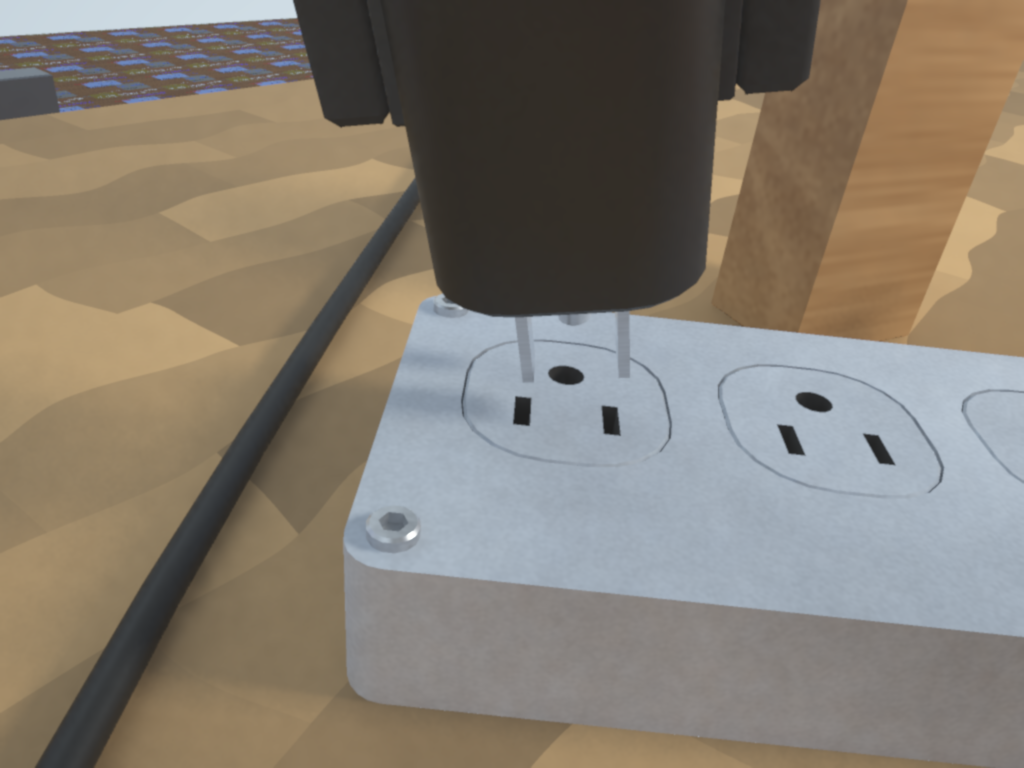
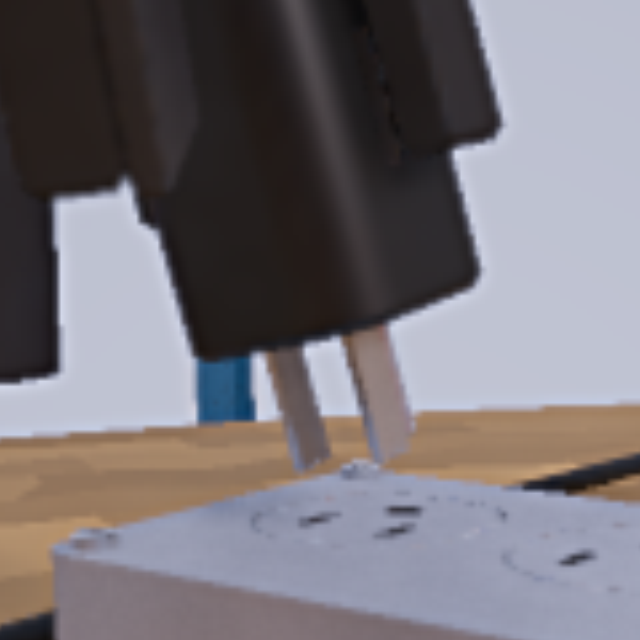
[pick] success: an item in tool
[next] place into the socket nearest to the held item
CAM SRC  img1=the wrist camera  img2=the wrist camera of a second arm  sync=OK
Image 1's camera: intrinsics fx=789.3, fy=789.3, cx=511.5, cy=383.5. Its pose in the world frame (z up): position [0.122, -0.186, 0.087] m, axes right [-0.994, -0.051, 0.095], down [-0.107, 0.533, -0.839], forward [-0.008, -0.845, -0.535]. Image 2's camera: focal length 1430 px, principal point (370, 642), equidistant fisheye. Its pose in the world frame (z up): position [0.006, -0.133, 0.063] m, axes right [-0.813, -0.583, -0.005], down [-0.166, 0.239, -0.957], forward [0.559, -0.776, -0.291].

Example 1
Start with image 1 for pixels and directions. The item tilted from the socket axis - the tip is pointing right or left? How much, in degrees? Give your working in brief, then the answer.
Tip at (575, 343)
30 mm back along its center line: (562, 141)
If it were straight, that would be at (609, 127)
The difference has a component of 42.9 px left
At about 8.46 px/mm, that's 42.9 / 8.46 = 5.1 mm
Its rear end leans asin(5.1 / 30) = 10° that way, so its tip points right
Final answer: right, 10°

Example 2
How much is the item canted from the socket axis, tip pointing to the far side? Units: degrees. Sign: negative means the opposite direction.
+11

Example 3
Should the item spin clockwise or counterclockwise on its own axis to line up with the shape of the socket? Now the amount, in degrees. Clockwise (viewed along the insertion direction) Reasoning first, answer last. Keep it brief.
Across its tip, its midline runs from (524, 345) to (625, 340)
Matched to the socket, that would run from (524, 345) to (625, 340)
So it's rolled about 0°
Final answer: 0°

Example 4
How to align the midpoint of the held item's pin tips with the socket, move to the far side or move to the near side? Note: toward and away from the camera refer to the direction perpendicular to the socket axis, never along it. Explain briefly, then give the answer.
Image 1: tip at (575, 343), socket at (566, 395)
Image 2: tip at (374, 448), socket at (378, 518)
Let g be the gap along the axis, d the offset away from image 1's camera, and s the offset to the right in image 1
s ≈ 0.0 mm
In image 1 it looks 7.5 mm out along the axis: 0.84 g + 0.54 d = 7.5
In image 2 it looks -0.5 mm across the axis (right is positive): 0.65 d + 0.76 s = -0.5
Solving: g = 9.4 mm, d = -0.8 mm
Final answer: far side
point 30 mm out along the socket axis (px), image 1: (597, 200)
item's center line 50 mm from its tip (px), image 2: (274, 77)
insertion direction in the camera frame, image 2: [0.01, 0.96, 0.29]
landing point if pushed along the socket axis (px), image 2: (375, 519)
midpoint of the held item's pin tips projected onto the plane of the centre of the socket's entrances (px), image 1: (566, 398)
